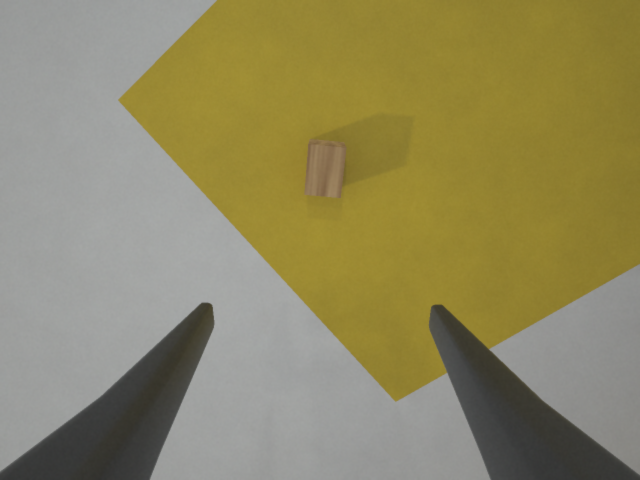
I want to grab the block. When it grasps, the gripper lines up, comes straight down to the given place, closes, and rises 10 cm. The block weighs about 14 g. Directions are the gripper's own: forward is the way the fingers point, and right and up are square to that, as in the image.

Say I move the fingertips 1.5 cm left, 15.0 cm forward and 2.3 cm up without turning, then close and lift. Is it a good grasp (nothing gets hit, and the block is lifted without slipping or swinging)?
Yes.

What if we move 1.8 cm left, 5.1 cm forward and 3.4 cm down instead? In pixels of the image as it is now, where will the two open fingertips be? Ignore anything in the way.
(213, 315) and (360, 316)

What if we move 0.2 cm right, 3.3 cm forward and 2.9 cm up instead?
(234, 207) and (421, 208)

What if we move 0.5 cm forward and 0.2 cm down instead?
(217, 310) and (425, 312)

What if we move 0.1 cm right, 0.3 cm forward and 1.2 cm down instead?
(221, 337) and (426, 339)
